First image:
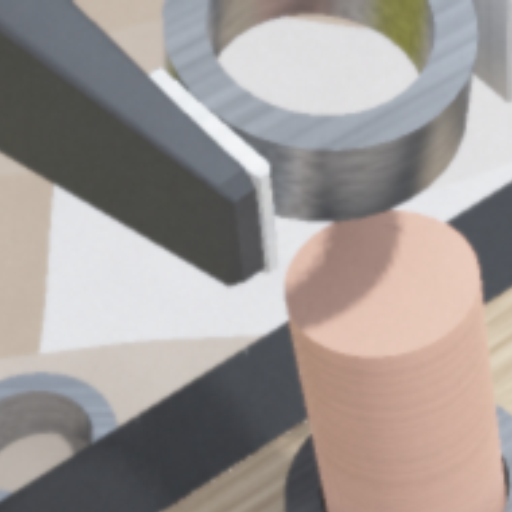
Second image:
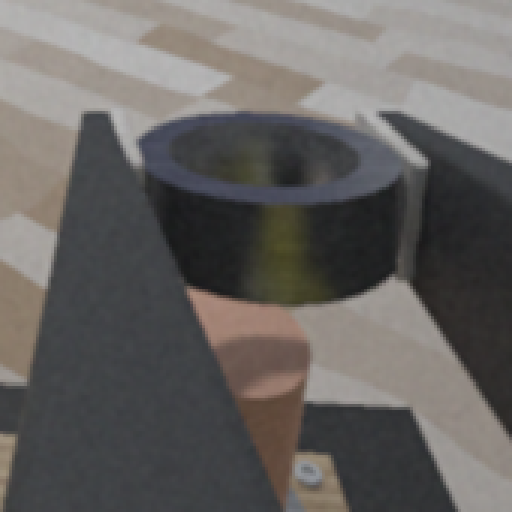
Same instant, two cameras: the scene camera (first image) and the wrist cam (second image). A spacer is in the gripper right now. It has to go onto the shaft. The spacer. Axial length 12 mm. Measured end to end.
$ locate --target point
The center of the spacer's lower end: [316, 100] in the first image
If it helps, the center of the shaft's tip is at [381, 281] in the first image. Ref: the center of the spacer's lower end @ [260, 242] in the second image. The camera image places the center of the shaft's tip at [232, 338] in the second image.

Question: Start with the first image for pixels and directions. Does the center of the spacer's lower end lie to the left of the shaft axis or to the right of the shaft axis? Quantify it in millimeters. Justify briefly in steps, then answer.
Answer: Bottom at [316, 100], shaft at [381, 281]
Gap along the axis ≈ 21.4 mm
Pushed straight on, it lands at [342, 246]
Its miss has a component of 32.8 px left
Scale that way ≈ 9.42 px/mm
Offset = 32.8 / 9.42 = 3.5 mm
Answer: left, 3.5 mm
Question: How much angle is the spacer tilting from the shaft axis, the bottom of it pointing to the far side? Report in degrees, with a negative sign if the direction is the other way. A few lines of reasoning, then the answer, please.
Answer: If it were straight, the spacer would be seen about 46° from end-on
It's seen about 39° from end-on
Its top leans 46 - 39 = 7° to the near side, so its bottom points to the far side
Answer: 7
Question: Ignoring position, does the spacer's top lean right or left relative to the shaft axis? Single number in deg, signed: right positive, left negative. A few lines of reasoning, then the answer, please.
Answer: Bottom at [316, 100]
10 mm back along its center line: [320, 35]
If it were straight, that would be at [303, 26]
The difference has a component of 15.2 px right
At about 10.26 px/mm, that's 15.2 / 10.26 = 1.5 mm
Its top leans asin(1.5 / 10) = 9° that way, so its bottom points left
Answer: 9
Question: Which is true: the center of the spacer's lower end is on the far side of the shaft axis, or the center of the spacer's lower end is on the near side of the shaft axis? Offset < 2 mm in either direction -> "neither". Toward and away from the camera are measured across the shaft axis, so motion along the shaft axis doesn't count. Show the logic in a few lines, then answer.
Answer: The first image: bottom at [316, 100], shaft at [381, 281]
The second image: bottom at [260, 242], shaft at [232, 338]
Let g be the gap along the axis, d the offset away from the first image's camera, and s the offset to the right in the first image
s ≈ -3.5 mm
In the first image it looks 18.8 mm out along the axis: 0.68 g + 0.74 d + 0.01 s = 18.8
In the second image it looks 11.6 mm out along the axis: 0.75 g - 0.64 d + 0.17 s = 11.6
Solving: g = 21.3 mm, d = 5.9 mm
Answer: far side
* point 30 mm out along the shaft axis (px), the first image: [347, 73]
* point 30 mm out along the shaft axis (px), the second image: [256, 151]
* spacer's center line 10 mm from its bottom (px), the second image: [261, 164]
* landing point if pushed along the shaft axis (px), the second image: [242, 376]
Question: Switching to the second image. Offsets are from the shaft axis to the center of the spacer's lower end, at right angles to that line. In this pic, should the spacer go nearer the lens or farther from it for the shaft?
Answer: Farther
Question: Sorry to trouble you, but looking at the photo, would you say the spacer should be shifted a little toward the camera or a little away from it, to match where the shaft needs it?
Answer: away
